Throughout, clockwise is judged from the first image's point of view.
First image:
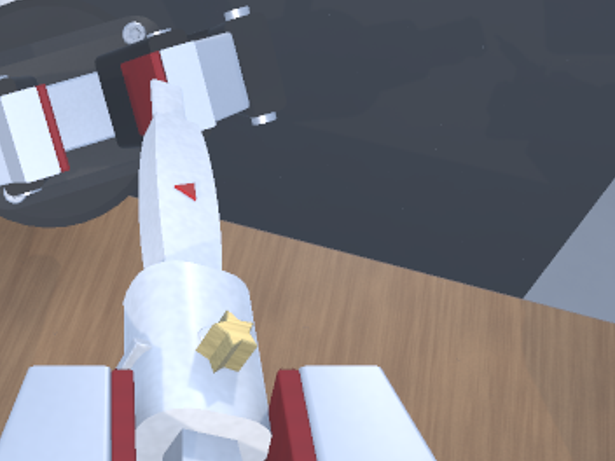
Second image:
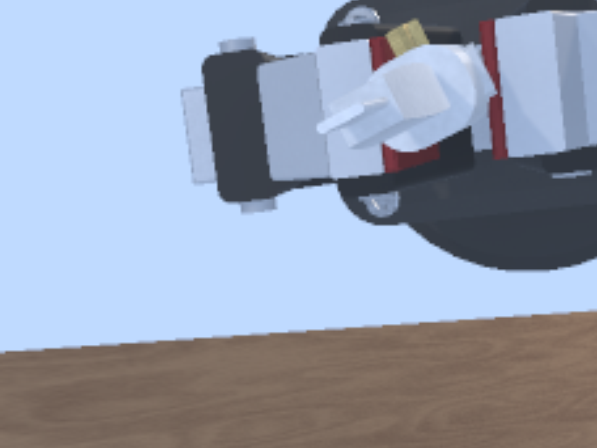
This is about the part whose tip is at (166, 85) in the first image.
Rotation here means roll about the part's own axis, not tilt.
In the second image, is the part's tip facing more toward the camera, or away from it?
toward
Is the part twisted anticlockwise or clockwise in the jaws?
clockwise
